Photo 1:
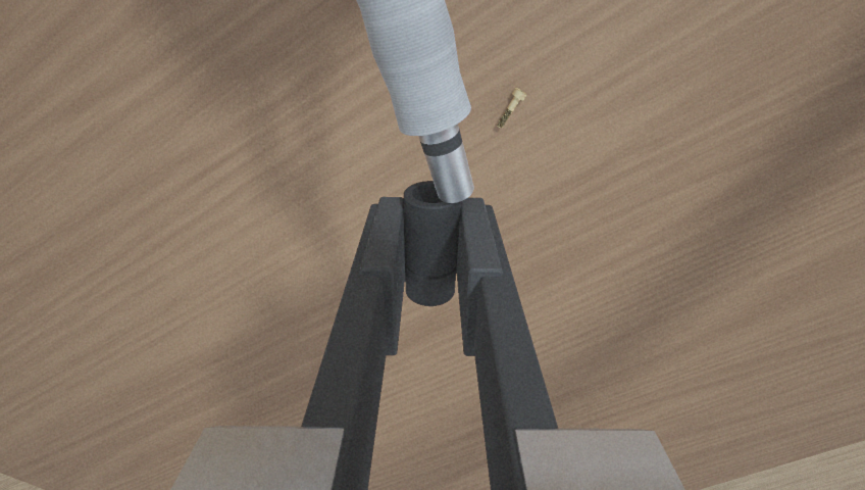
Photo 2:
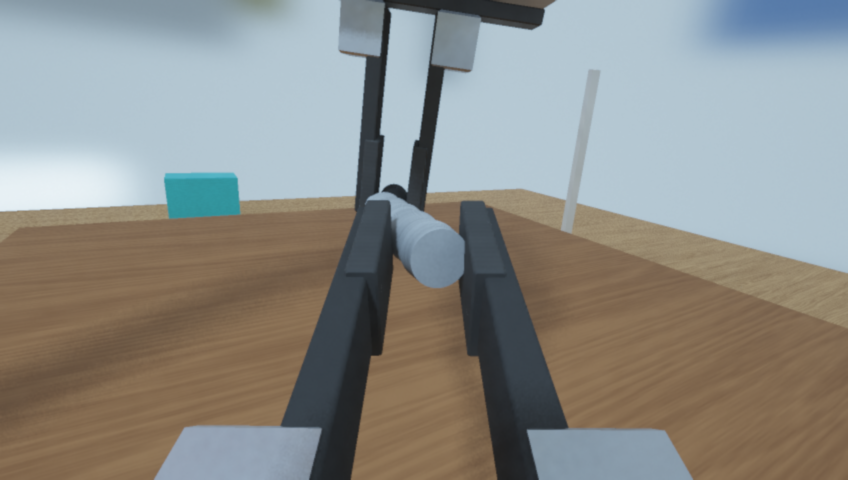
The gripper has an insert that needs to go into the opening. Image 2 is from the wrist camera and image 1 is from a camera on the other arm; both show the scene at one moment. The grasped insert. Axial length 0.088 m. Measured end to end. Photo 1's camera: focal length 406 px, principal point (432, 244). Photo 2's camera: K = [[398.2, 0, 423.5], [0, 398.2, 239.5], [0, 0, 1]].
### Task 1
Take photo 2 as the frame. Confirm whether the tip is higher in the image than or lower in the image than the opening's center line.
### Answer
Higher
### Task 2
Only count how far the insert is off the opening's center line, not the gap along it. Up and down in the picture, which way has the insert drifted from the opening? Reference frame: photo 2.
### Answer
Up
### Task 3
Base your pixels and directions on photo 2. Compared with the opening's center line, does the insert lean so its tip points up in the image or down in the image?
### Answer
Down
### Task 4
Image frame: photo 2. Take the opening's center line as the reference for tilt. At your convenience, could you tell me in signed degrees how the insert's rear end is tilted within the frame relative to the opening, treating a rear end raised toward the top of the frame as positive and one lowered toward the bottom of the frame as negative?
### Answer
+3.0°
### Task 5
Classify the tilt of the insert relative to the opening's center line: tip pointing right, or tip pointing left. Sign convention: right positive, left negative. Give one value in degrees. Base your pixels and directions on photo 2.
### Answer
-17.6
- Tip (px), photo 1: (456, 192)
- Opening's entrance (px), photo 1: (432, 193)
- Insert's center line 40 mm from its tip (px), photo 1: (403, 11)
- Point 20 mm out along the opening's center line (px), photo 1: (434, 111)
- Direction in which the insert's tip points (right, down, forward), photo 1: [0.27, 0.73, 0.63]
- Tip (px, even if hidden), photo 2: (375, 204)
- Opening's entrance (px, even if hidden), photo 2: (388, 210)
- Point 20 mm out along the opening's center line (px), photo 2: (382, 221)
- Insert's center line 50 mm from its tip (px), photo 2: (402, 227)
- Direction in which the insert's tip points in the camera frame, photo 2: [-0.29, -0.23, 0.93]
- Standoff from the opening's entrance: 1 mm
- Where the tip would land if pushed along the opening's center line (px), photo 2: (375, 204)
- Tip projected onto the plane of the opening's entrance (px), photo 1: (455, 197)
